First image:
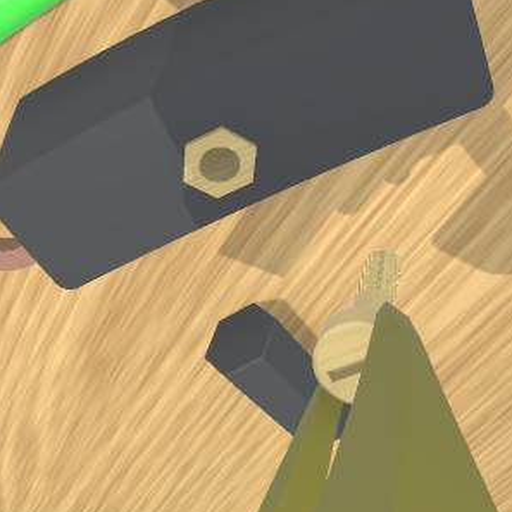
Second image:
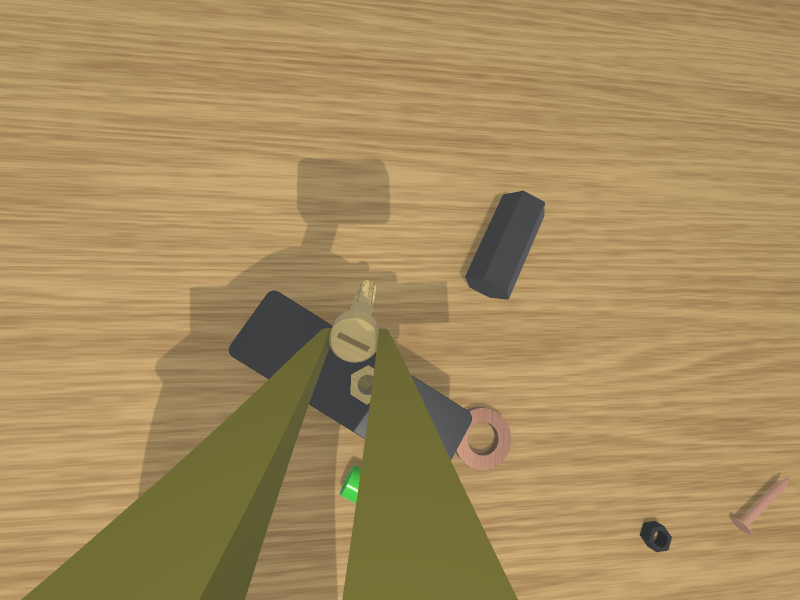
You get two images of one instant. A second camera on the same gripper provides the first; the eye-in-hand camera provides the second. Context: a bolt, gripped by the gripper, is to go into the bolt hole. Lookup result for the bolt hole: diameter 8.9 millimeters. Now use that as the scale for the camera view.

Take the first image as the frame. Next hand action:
Swing the bolt's tail end 14° right and 27° away from the camera, pivoting on its tip. Shift the bolt 29.3 mm left and 30.1 mm towards the camera. Then guide it straight in.
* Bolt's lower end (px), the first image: [383, 264]
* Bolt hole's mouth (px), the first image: [219, 164]
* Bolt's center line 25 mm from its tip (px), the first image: [373, 305]
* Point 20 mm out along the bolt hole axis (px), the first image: [226, 223]
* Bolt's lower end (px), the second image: [367, 288]
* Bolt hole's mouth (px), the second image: [367, 384]
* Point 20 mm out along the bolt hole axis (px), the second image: [369, 388]
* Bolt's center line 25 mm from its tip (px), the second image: [361, 309]
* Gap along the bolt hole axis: 11.3 mm
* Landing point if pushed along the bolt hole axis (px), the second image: [365, 292]
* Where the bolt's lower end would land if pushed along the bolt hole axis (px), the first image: [372, 233]
